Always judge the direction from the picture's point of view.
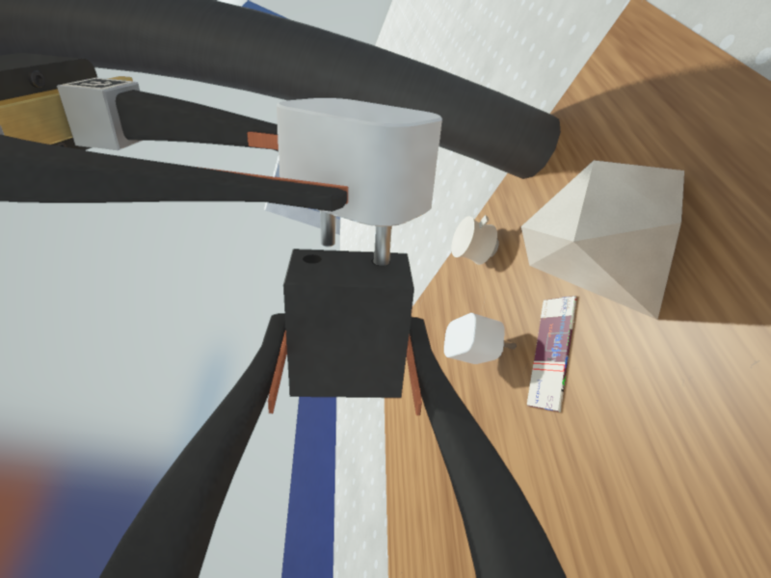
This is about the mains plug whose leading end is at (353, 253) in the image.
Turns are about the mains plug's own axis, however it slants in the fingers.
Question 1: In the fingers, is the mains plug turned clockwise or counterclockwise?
Clockwise
